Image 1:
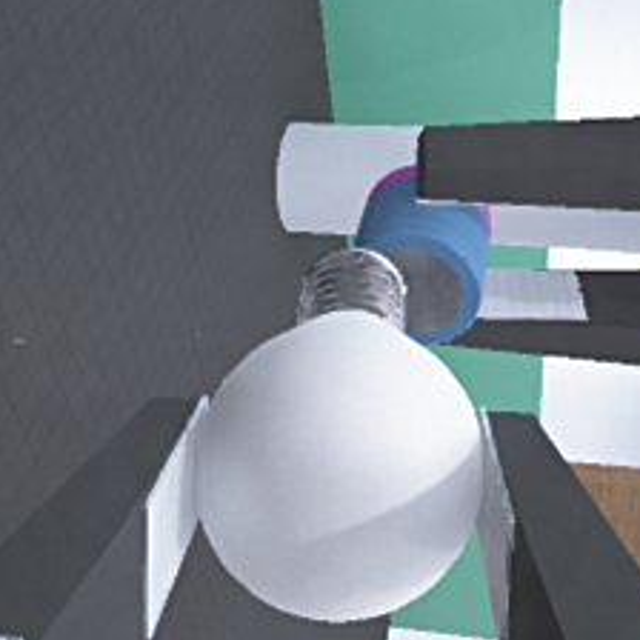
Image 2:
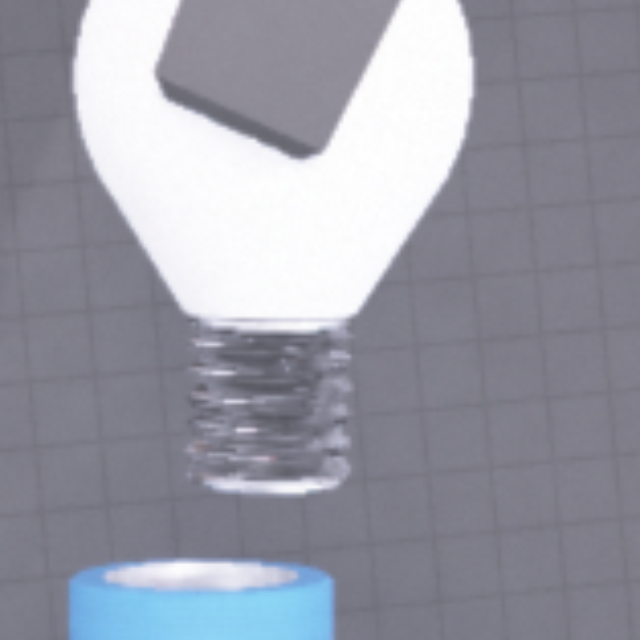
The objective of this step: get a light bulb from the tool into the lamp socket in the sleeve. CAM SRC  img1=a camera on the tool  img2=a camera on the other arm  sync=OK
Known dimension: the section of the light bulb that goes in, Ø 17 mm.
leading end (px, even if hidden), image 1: (353, 286)
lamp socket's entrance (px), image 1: (411, 292)
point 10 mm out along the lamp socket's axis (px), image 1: (402, 328)
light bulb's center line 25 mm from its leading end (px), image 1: (345, 392)
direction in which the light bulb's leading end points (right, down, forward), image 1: [0.02, -0.55, 0.84]
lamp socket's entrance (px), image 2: (201, 575)
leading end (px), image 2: (268, 478)
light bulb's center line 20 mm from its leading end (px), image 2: (270, 280)
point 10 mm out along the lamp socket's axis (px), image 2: (201, 470)
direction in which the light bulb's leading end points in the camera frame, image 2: [-0.01, 0.99, 0.15]
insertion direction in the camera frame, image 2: [0.00, 1.00, 0.01]
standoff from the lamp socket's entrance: 8.6 mm
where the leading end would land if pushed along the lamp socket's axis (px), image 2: (268, 563)
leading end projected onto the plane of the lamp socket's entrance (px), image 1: (363, 256)
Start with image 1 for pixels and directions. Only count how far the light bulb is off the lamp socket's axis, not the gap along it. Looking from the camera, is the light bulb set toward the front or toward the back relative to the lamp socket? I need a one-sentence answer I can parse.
It is set toward the front.
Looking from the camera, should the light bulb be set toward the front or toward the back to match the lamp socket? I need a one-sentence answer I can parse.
It should be set toward the back.
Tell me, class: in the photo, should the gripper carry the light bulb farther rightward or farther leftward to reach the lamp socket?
It should carry it farther rightward.
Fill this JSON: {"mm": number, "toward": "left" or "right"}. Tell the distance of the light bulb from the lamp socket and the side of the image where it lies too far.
{"mm": 9.7, "toward": "left"}
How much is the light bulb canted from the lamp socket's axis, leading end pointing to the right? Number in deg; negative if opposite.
-8
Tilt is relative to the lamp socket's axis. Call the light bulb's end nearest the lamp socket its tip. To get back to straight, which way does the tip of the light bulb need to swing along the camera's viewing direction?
Toward the camera
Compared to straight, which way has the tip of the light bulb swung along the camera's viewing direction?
Away from the camera
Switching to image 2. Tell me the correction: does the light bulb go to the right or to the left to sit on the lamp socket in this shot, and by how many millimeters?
To the left, 6.5 millimeters
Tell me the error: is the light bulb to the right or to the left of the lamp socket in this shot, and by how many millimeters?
To the right, 6.5 millimeters
